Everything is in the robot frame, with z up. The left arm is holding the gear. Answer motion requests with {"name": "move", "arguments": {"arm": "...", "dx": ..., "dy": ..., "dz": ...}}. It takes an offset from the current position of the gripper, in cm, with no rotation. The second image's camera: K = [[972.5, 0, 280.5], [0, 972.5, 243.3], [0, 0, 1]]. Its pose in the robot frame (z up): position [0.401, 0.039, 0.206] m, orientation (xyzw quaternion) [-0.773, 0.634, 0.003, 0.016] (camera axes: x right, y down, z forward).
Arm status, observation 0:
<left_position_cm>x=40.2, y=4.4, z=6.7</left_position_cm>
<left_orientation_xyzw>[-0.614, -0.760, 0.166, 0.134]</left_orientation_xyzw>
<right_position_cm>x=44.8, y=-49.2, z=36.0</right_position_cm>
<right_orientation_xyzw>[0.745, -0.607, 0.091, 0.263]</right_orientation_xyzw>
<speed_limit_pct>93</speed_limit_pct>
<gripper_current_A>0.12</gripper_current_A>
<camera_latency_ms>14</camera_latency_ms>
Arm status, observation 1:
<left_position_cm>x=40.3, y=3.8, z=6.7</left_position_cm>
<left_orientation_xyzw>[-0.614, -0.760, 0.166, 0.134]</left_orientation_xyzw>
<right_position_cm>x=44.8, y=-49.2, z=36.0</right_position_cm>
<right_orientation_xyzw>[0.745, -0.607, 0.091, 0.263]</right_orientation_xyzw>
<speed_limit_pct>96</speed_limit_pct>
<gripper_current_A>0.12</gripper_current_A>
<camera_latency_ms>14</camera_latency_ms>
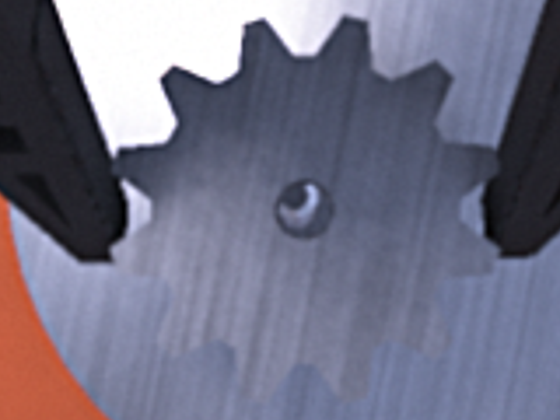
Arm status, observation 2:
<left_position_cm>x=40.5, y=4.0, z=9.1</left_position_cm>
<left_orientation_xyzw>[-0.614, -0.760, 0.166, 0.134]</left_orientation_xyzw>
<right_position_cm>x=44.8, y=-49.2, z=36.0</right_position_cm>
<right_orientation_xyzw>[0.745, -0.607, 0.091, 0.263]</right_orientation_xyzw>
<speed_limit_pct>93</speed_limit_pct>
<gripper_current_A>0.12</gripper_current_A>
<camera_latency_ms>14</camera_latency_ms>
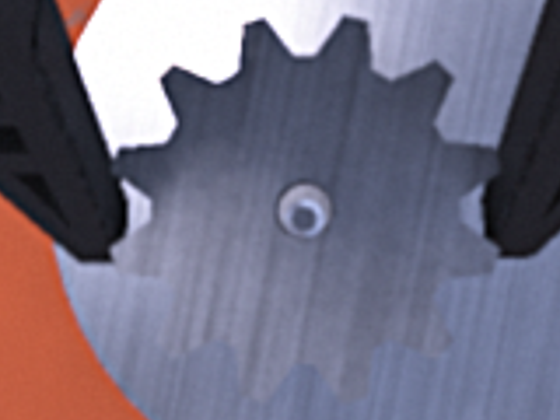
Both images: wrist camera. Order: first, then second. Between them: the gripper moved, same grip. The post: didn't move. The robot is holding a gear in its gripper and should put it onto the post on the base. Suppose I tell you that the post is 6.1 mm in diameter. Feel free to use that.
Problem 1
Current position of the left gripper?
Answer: x=40.5, y=4.0, z=9.1
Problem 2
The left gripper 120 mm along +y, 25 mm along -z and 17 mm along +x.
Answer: {"name": "move", "arguments": {"arm": "left", "dx": 1.7, "dy": 12.0, "dz": -2.5}}
